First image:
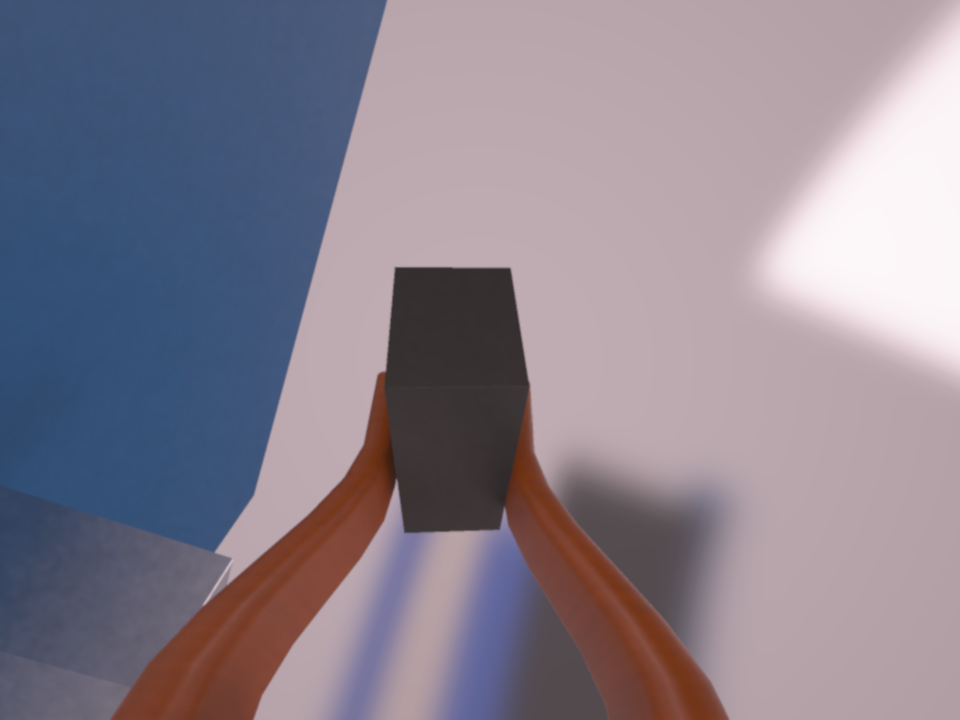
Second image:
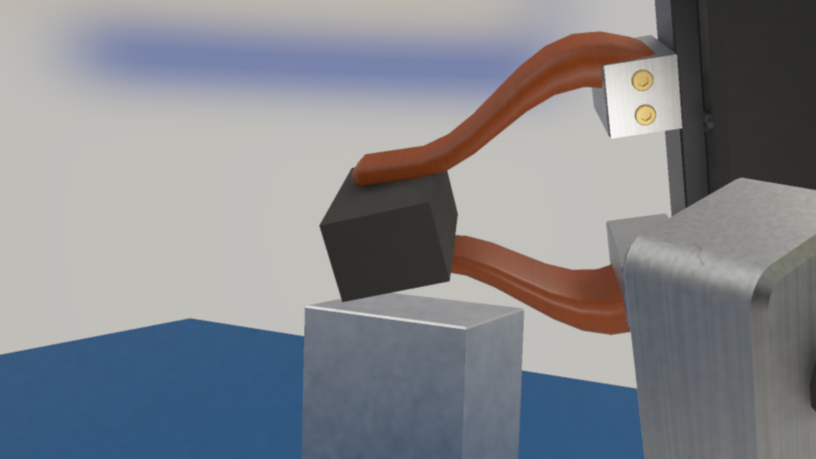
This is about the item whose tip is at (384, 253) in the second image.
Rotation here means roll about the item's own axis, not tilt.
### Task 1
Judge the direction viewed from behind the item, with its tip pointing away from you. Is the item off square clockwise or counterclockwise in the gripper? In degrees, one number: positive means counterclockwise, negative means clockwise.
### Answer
-4
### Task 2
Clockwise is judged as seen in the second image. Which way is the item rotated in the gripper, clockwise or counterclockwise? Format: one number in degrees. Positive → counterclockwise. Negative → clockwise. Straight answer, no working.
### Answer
4
